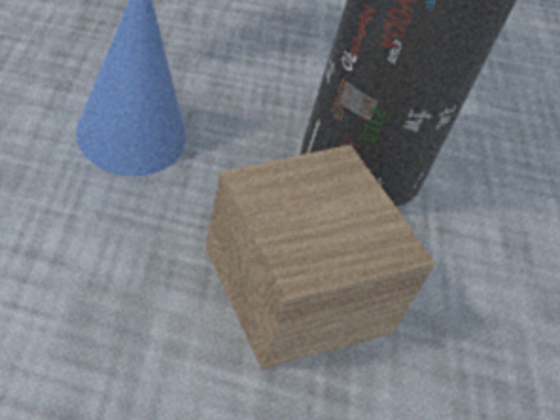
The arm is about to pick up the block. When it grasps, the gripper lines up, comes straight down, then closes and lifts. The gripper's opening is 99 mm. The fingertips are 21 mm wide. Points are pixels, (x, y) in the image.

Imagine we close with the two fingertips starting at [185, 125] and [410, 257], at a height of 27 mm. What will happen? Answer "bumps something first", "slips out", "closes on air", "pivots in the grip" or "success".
bumps something first
